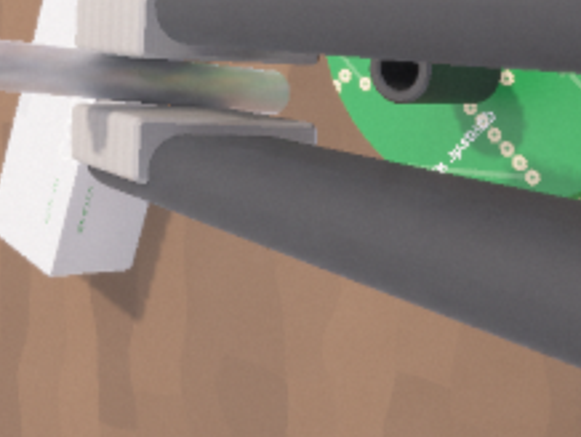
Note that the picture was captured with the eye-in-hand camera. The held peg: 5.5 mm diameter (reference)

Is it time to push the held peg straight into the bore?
No. Tilt the held peg's back end 4 degrees toward the bottom of the picture, pivoting on its leading end. Shift the held peg 3 mm toward the top of the picture and 5 mm toward the viewer. Then guide it straight in.
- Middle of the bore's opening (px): [397, 68]
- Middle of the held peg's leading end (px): [274, 93]
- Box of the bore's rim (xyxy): [379, 46, 417, 90]
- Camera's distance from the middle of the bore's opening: 17.6 cm
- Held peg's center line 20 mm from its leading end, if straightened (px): [156, 91]
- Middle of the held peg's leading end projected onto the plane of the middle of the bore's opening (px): [364, 94]
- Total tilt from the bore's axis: 4 degrees
